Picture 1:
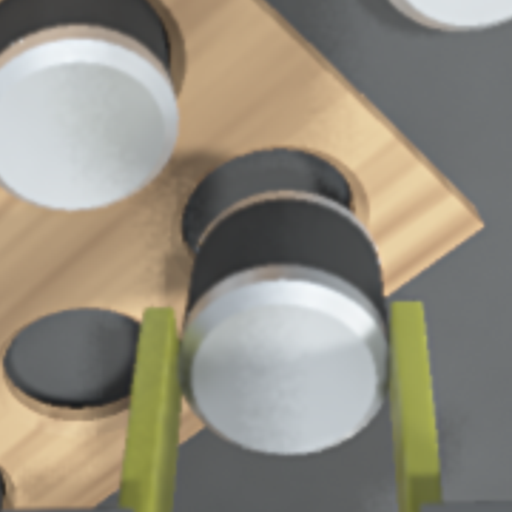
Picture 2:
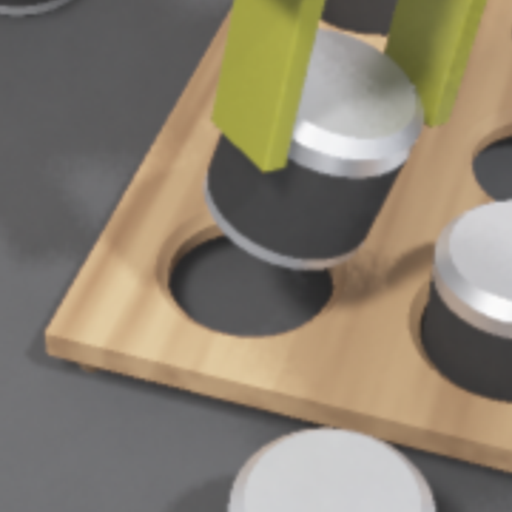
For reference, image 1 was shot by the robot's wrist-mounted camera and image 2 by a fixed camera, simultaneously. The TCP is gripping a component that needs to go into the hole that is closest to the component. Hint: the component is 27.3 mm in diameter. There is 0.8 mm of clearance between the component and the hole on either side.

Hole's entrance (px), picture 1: (270, 228)
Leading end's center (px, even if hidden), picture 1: (287, 268)
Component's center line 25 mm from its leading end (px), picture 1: (284, 368)
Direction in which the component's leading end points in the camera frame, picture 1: [0.00, -0.57, 0.82]
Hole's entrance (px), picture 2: (251, 267)
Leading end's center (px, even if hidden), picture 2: (283, 211)
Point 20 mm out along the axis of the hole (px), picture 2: (252, 179)
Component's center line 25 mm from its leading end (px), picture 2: (333, 97)
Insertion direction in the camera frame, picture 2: [0.00, 0.72, 0.70]
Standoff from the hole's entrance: 18.6 mm
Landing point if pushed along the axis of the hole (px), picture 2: (280, 293)
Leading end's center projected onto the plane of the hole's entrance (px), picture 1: (265, 191)

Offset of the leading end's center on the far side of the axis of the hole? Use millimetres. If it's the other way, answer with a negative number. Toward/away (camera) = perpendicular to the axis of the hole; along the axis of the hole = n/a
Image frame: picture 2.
-6.0

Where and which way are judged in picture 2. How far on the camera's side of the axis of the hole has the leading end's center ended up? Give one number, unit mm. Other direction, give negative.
6.0

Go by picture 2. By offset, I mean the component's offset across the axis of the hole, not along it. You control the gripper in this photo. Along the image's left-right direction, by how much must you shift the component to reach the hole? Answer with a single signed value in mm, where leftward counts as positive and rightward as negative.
+5.0 mm

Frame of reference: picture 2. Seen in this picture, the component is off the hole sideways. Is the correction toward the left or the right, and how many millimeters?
Toward the left, 5.0 mm

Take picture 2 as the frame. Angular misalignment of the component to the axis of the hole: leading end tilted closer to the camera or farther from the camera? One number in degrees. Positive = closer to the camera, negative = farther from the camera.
-3

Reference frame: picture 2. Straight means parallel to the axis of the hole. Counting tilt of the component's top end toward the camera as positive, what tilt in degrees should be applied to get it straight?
-3°

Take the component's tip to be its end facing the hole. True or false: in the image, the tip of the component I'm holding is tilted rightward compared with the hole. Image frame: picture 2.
False
